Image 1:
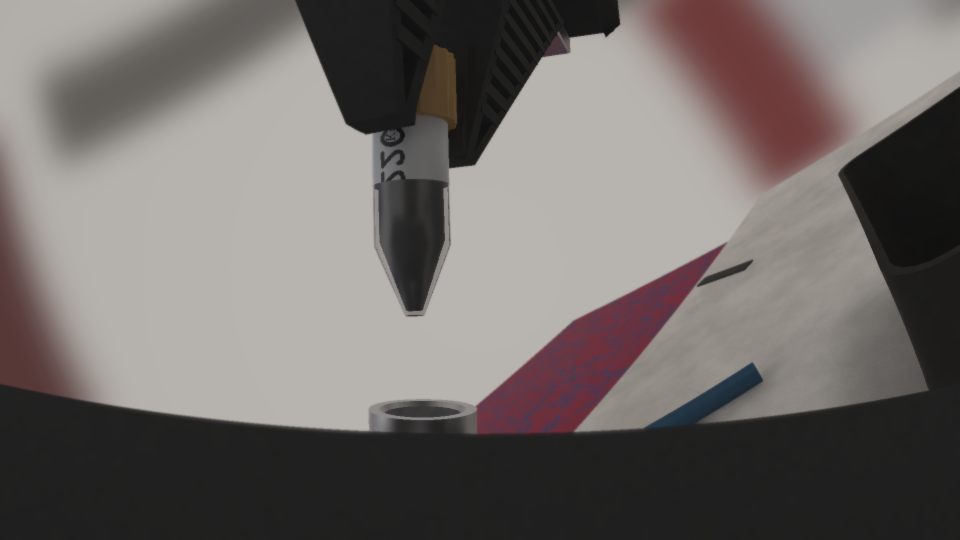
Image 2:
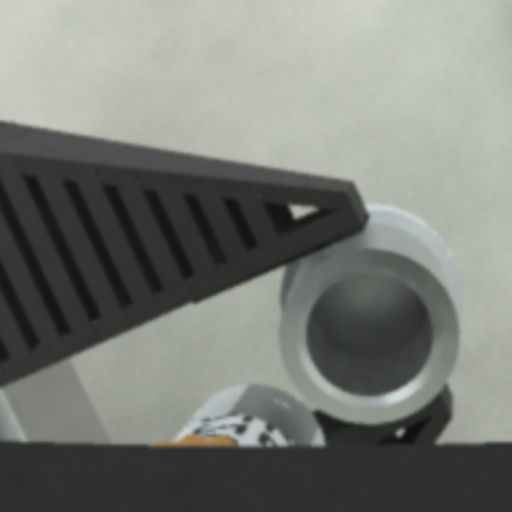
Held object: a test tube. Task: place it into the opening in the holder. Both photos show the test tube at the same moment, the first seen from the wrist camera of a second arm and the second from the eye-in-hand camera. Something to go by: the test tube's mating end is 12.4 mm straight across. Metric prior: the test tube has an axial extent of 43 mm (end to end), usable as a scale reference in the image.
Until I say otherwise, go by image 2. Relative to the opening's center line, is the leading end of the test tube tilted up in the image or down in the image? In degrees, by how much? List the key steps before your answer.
Leading end at [275, 415]
10 mm back along its center line: [258, 447]
If it were straight, that would be at [267, 447]
The difference has a component of 0.0 px up in the image
At about 10.58 px/mm, that's 0.0 / 10.58 = 0.0 mm
Its back end leans asin(0.0 / 10) = 0° that way
Final answer: 0°
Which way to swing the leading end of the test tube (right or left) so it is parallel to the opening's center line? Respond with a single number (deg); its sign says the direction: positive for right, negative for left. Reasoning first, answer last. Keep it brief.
Leading end at [275, 415]
10 mm back along its center line: [258, 447]
If it were straight, that would be at [267, 447]
The difference has a component of 9.1 px left
At about 11.26 px/mm, that's 9.1 / 11.26 = 0.8 mm
Its back end leans asin(0.8 / 10) = 5° that way, so its leading end points right
Final answer: -5
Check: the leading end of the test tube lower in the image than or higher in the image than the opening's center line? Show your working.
Leading end at [275, 415], opening at [369, 337]
Gap along the axis ≈ 17.0 mm
Pushed straight in, it lands at [288, 371]
Its miss has a component of 34.8 px down in the image
Scale that way ≈ 8.87 px/mm
Offset = 34.8 / 8.87 = 3.9 mm
Final answer: lower
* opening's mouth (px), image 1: [422, 408]
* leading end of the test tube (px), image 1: [414, 315]
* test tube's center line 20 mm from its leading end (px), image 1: [411, 191]
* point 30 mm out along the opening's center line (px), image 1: [422, 242]
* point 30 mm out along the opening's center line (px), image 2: [366, 416]
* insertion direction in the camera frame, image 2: [0.03, 0.00, 1.00]
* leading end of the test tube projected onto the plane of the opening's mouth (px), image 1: [415, 419]
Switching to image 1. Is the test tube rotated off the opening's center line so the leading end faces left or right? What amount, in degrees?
2° right
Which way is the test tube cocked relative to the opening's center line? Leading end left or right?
right
